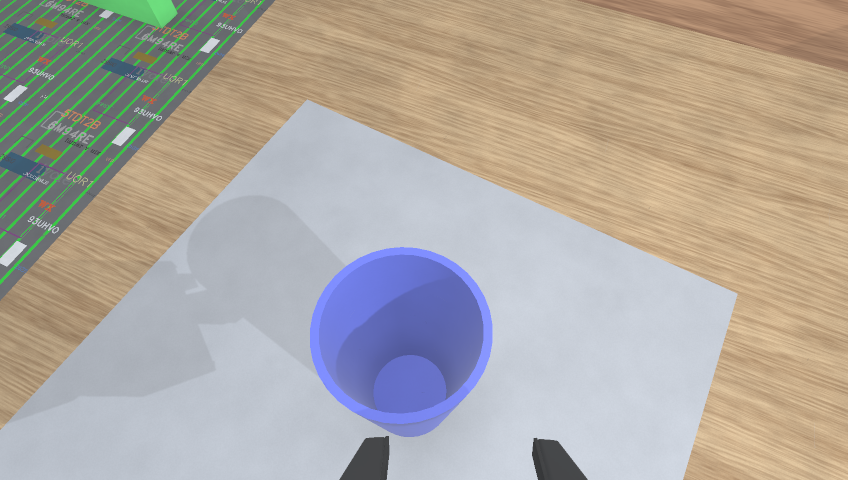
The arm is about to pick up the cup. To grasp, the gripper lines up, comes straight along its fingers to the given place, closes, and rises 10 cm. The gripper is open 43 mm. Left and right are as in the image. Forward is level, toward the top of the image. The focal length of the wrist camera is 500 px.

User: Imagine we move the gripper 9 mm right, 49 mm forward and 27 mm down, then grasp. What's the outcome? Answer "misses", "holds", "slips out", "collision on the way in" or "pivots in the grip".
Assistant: holds

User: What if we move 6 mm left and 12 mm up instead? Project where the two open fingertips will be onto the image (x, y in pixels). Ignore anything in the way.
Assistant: (365, 439) and (518, 441)

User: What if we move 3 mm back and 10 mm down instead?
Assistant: (391, 456) and (527, 458)
